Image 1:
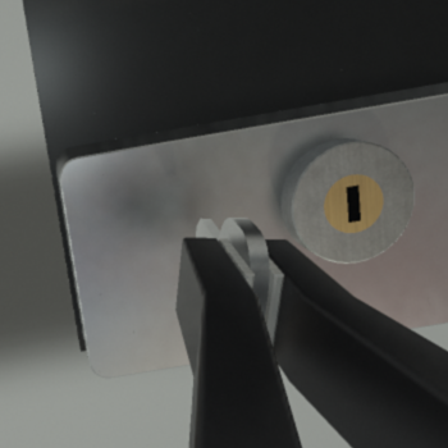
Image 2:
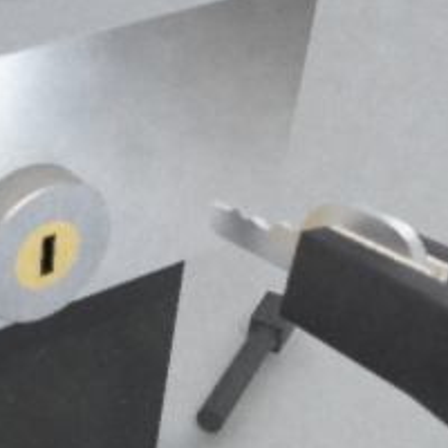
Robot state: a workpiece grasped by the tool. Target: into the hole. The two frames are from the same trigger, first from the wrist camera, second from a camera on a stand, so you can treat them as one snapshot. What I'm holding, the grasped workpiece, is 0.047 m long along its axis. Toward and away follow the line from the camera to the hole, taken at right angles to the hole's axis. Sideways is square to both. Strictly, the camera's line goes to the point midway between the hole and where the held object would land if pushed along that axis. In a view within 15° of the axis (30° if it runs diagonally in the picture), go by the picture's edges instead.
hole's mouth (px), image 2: (47, 255)
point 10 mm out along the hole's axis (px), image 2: (80, 282)
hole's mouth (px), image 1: (353, 204)
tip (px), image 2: (211, 207)
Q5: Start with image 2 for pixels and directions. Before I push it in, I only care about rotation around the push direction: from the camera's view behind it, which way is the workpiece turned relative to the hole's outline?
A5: Clockwise
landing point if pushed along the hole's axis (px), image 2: (203, 201)
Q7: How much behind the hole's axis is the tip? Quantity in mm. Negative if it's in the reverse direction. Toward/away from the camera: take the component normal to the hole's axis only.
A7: 27
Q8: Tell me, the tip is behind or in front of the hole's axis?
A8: behind
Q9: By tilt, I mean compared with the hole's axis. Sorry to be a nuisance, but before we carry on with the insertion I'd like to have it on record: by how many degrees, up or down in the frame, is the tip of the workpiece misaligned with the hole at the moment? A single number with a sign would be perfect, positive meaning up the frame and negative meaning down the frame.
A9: -5°
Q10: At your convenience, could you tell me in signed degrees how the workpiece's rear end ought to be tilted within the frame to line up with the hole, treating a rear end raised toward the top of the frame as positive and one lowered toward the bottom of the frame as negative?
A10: -5°
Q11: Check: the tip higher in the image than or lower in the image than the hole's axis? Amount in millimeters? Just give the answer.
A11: higher, 25 mm
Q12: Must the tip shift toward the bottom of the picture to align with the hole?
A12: yes
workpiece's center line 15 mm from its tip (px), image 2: (268, 236)
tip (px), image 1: (201, 231)
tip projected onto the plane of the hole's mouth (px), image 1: (198, 229)
